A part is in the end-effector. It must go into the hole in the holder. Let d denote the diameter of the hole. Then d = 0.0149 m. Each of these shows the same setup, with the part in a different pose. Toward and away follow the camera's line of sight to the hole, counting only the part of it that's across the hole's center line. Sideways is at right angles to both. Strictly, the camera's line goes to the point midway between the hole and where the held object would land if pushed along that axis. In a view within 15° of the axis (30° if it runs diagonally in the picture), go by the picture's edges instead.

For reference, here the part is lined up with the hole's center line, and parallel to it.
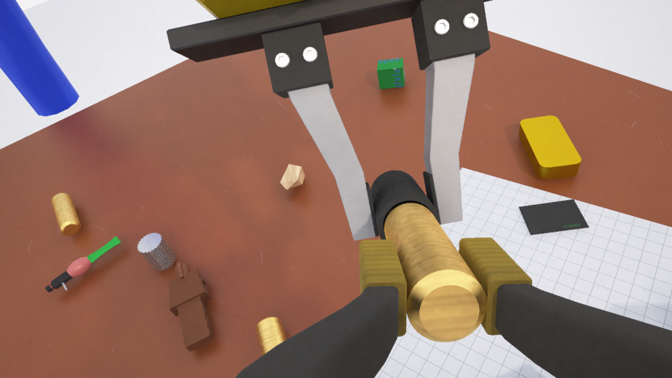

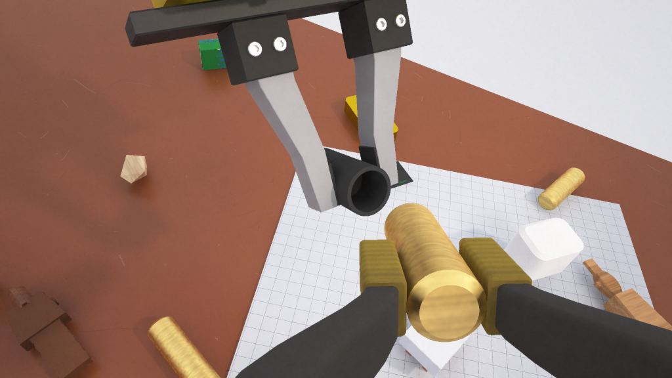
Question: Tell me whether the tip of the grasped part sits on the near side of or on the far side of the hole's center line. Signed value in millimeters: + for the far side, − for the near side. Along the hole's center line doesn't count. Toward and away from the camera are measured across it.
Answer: -3.0
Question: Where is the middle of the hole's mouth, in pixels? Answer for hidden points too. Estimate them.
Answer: (369, 191)
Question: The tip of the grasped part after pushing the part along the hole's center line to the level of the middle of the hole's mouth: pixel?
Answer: (358, 199)

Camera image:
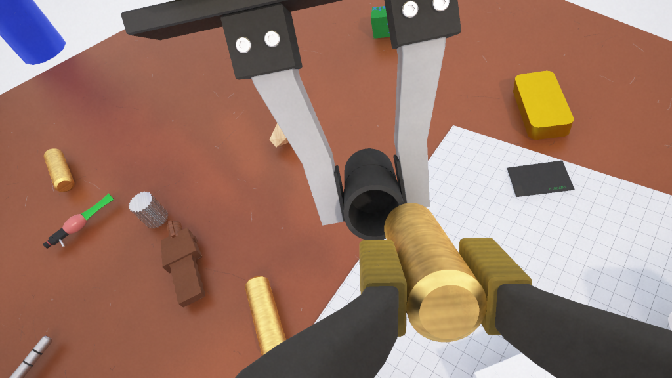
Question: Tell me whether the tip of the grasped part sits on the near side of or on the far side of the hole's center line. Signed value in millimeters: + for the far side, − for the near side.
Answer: 5.0
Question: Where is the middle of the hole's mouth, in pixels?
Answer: (374, 213)
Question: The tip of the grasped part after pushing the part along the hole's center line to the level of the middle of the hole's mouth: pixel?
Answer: (408, 222)

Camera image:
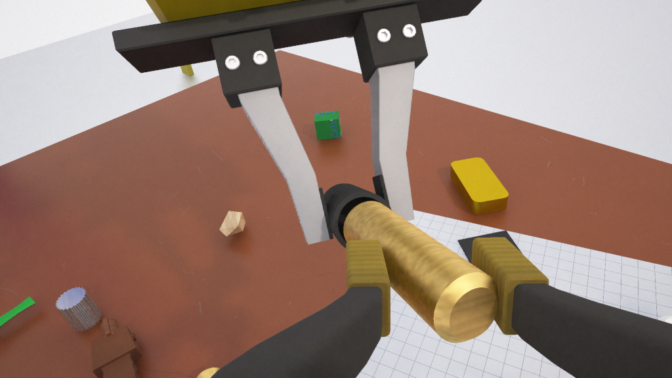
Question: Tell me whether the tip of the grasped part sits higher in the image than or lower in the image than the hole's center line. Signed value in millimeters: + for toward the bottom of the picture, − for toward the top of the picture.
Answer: 0.0
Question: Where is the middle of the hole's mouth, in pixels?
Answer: (363, 222)
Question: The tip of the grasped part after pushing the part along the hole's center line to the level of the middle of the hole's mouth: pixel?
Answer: (363, 222)

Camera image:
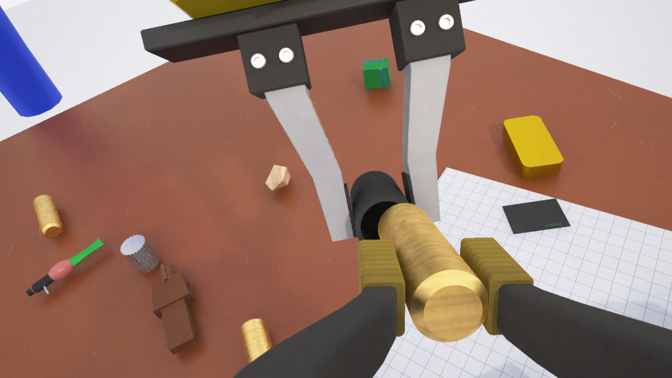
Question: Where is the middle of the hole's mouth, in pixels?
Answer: (386, 226)
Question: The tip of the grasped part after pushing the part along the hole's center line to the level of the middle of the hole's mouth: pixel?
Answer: (402, 225)

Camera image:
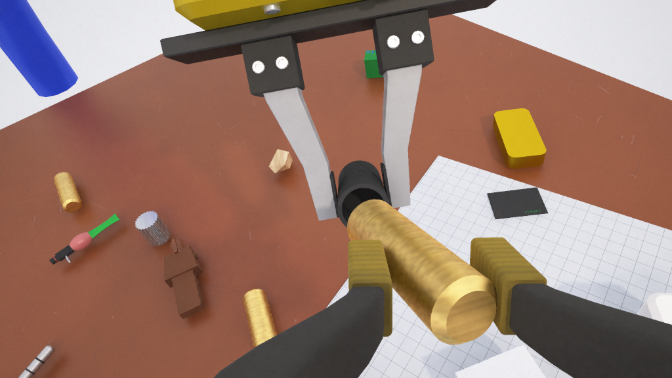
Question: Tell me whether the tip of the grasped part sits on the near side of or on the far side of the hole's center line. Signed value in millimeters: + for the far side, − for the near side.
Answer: -4.8
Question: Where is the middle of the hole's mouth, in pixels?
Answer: (363, 208)
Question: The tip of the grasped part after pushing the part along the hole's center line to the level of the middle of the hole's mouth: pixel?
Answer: (364, 195)

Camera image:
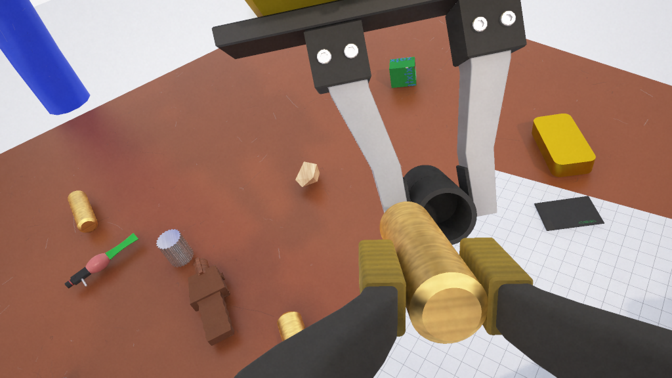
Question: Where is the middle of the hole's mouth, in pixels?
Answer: (446, 217)
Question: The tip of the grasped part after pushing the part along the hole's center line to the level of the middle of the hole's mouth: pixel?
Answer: (402, 219)

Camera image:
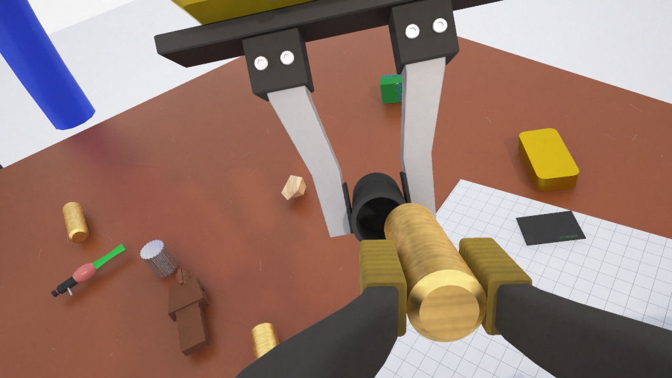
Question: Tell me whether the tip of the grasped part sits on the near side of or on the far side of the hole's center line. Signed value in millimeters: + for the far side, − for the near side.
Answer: 2.4
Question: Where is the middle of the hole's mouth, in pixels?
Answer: (381, 221)
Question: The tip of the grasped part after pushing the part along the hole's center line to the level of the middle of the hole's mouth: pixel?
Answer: (407, 222)
